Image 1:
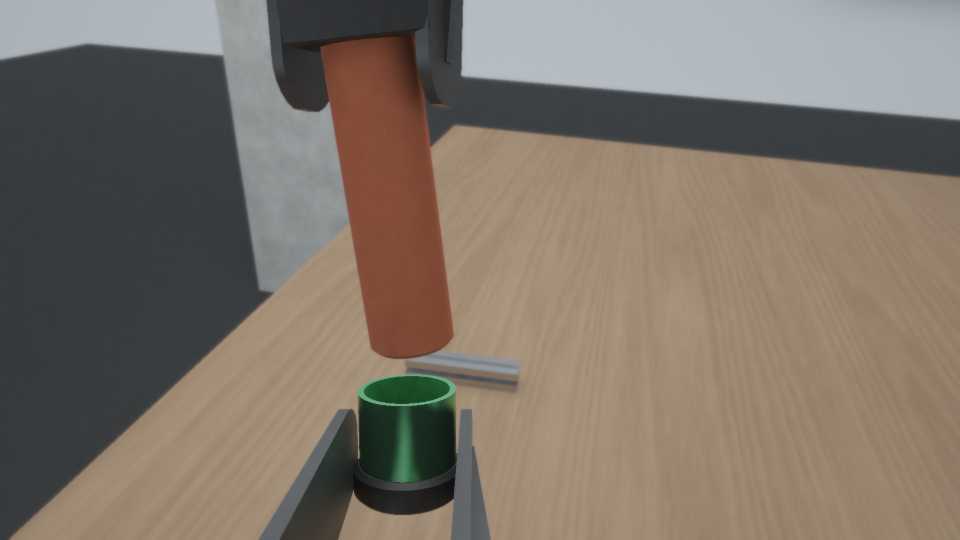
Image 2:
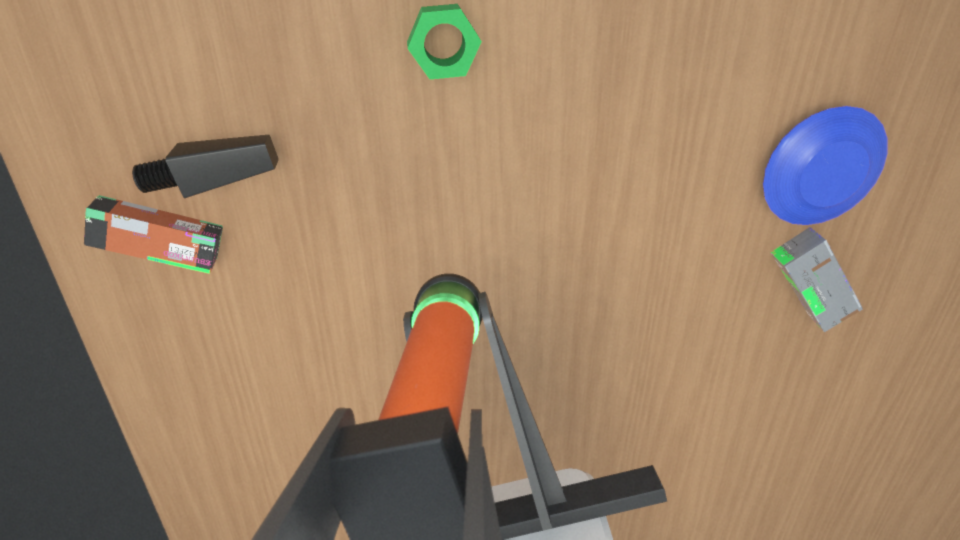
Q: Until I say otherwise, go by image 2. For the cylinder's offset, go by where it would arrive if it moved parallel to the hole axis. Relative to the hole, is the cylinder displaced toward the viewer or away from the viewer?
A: Toward the viewer
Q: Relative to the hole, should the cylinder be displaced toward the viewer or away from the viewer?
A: Away from the viewer
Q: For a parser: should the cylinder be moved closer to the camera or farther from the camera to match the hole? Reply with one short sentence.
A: It should be moved farther from the camera.
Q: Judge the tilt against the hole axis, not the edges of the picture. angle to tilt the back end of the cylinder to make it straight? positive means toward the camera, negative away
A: +11°
